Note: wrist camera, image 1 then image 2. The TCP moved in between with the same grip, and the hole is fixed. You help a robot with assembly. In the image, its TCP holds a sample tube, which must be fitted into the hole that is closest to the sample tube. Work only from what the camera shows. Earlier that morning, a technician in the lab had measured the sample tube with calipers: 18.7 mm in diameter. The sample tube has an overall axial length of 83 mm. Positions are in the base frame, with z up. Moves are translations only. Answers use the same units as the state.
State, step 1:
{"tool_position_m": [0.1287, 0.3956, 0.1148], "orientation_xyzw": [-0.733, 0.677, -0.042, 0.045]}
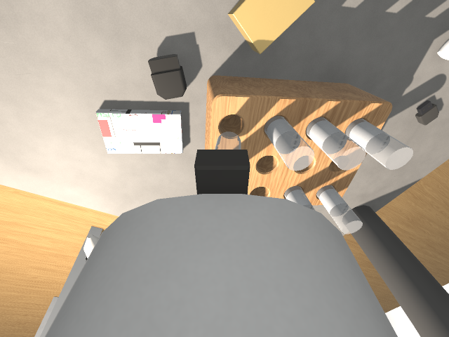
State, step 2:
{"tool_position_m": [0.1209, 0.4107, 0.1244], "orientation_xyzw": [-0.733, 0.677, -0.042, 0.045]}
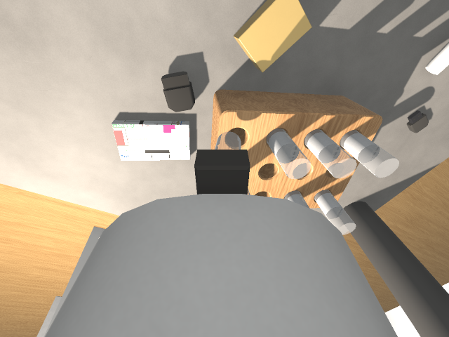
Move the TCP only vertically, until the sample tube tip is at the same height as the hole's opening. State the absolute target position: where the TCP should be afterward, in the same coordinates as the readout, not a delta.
[0.1209, 0.4107, 0.1067]
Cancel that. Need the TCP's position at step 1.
[0.1287, 0.3956, 0.1148]
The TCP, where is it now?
[0.1209, 0.4107, 0.1244]
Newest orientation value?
[-0.733, 0.677, -0.042, 0.045]
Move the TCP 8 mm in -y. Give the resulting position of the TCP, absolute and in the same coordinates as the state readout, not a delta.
[0.1209, 0.4027, 0.1244]
